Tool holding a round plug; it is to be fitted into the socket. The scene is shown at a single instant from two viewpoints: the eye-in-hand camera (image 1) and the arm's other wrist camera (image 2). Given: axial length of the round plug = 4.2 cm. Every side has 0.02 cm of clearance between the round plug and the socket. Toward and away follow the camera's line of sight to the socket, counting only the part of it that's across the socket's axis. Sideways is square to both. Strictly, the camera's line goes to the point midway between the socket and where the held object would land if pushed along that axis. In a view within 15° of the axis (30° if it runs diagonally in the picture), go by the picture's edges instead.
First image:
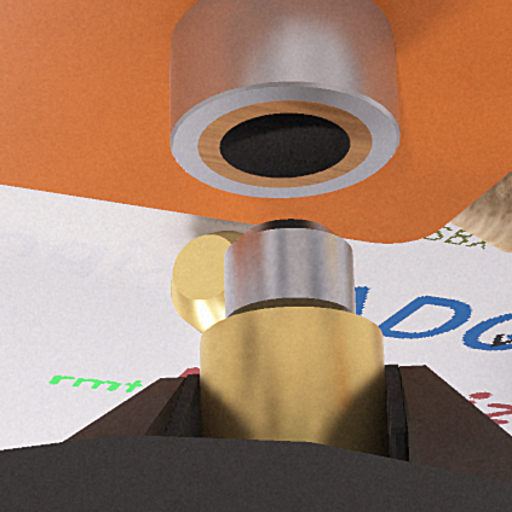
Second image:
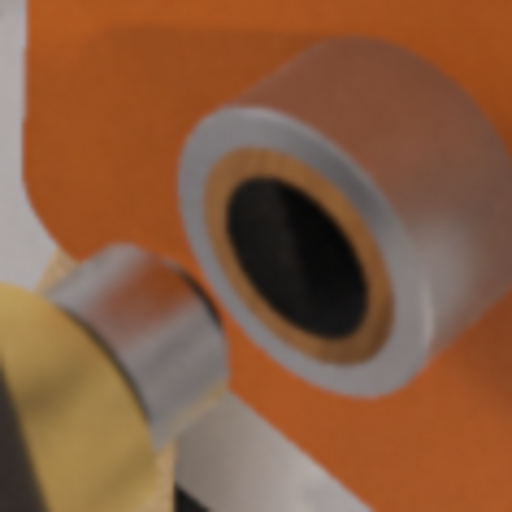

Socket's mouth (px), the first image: x=284, y=146
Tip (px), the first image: x=288, y=238
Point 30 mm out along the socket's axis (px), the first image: x=291, y=367
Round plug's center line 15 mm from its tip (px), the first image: x=291, y=348
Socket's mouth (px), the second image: x=295, y=259
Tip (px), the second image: x=178, y=312
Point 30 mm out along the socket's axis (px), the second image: x=46, y=449
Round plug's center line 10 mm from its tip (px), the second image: x=95, y=374
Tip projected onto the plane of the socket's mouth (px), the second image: x=263, y=248
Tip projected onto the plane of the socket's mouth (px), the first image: x=285, y=161
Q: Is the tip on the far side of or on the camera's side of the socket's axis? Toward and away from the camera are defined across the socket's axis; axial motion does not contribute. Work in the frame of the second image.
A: Far side
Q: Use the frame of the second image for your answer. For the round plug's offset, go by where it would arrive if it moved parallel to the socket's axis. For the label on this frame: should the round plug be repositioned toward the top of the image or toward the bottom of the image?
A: Bottom
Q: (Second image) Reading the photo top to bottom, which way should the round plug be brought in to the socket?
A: Toward the bottom
